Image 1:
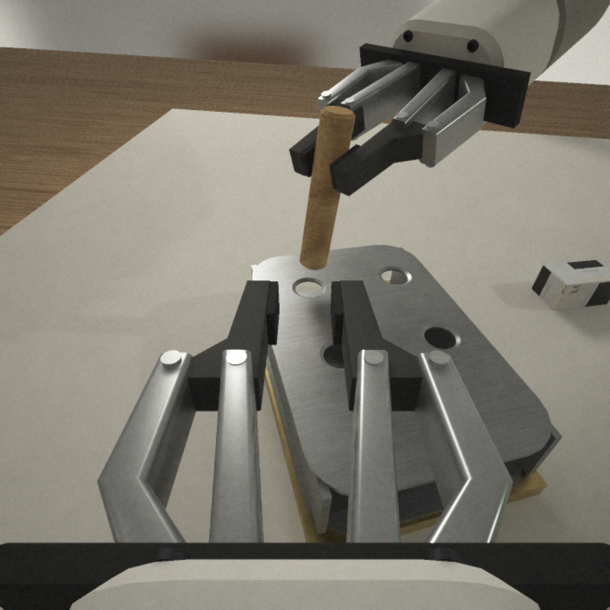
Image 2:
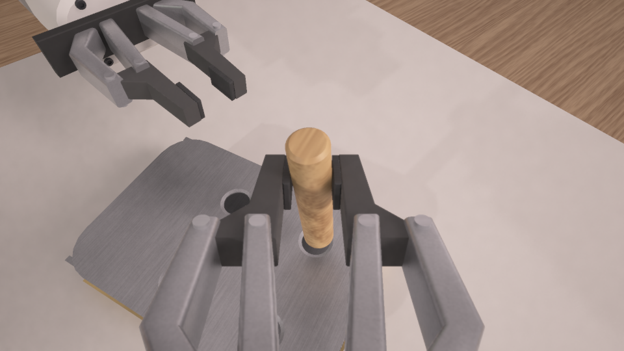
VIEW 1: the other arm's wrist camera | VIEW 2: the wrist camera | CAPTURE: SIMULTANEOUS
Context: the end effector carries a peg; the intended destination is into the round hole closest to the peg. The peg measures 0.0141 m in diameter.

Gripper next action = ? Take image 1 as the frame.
Tilt the peg's upper end 5 deg to the left, pivoting on its tip. Move the peg 1.2 mm to the left and 3.1 mm toward the viewer. Then push it straight in.

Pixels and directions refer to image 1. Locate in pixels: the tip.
(312, 263)

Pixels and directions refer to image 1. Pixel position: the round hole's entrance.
(309, 287)

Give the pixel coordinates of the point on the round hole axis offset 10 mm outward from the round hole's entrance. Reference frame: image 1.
(310, 271)

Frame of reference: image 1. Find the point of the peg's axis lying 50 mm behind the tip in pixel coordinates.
(329, 168)

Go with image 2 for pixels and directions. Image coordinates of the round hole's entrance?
(315, 240)

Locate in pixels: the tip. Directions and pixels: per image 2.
(318, 235)

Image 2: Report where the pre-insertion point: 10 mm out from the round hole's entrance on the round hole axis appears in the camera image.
(315, 232)

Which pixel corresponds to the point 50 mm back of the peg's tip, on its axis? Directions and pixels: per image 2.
(312, 182)

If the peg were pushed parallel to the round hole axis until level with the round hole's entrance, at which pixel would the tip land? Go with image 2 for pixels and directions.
(318, 246)

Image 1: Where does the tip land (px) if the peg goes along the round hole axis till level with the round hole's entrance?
(311, 284)
